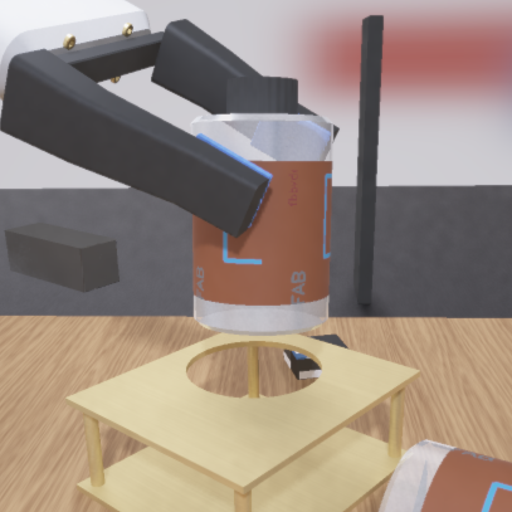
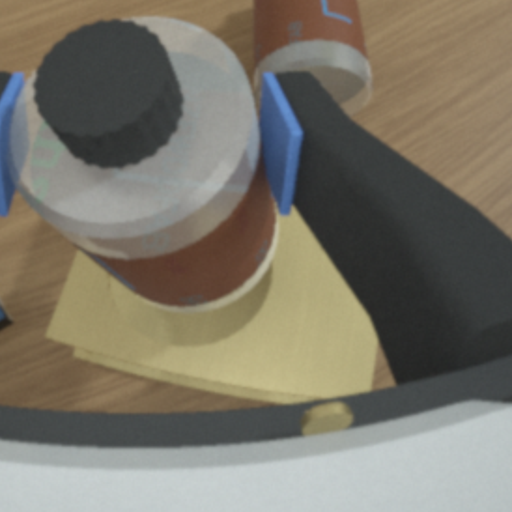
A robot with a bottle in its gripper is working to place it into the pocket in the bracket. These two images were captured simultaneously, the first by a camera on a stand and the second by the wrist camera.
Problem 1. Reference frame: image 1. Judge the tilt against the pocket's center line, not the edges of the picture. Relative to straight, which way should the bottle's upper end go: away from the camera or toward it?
Its upper end should go toward the camera.

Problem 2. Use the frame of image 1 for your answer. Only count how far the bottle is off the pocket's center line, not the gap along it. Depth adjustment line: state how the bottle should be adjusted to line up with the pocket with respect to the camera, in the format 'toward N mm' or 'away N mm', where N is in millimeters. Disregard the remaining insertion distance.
away 4.2 mm

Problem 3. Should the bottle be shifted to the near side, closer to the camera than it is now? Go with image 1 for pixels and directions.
No

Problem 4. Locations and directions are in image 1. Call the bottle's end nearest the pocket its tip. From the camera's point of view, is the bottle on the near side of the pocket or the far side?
The near side.

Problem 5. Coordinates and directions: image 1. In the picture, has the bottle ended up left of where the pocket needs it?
No
